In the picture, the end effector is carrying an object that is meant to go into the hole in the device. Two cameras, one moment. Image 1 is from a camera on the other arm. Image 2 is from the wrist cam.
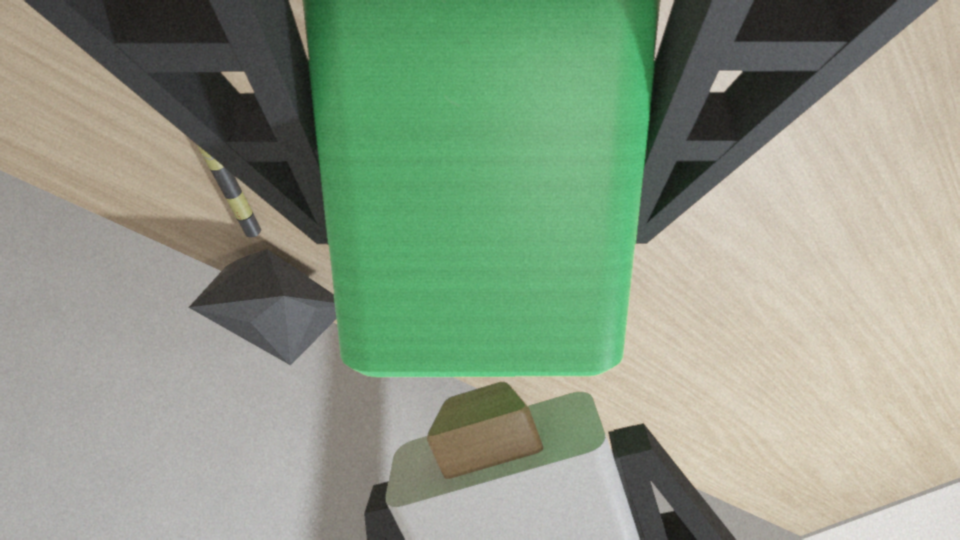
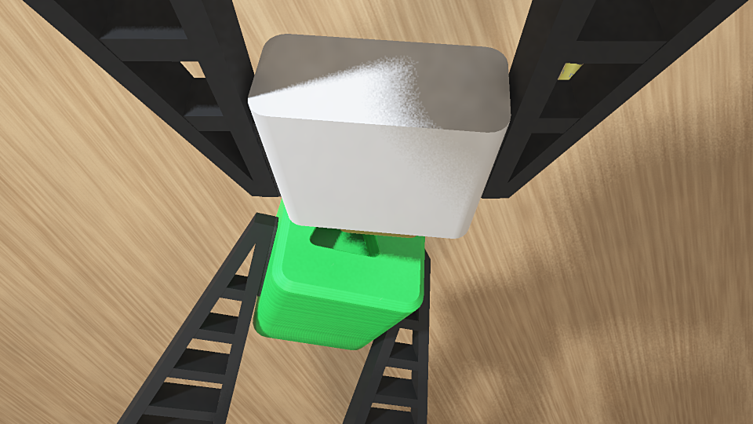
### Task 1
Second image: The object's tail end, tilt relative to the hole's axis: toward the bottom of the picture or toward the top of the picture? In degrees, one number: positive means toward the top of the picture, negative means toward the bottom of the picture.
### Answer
0

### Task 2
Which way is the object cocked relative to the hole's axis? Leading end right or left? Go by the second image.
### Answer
right

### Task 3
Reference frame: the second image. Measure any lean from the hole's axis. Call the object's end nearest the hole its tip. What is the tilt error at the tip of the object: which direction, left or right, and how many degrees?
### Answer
Right, 19°

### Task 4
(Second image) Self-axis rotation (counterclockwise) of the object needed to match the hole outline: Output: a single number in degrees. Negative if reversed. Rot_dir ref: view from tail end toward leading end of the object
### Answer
1

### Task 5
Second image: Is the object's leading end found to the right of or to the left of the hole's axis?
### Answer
right

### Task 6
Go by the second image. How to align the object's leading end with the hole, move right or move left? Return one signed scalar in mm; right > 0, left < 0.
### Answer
-3.6

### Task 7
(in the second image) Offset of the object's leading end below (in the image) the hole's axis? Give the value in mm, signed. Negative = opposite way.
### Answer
2.2

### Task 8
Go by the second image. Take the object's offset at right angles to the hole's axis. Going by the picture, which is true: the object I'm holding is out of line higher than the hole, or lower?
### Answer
lower
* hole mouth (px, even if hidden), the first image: [499, 322]
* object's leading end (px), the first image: [475, 405]
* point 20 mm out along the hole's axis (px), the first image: [498, 428]
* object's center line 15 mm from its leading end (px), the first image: [504, 476]
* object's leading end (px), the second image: [379, 215]
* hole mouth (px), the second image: [347, 231]
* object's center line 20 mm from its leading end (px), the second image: [380, 164]
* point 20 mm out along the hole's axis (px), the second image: [372, 191]
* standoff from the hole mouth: 14.0 mm
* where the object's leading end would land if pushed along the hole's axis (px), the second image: [361, 241]
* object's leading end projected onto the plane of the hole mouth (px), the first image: [475, 327]
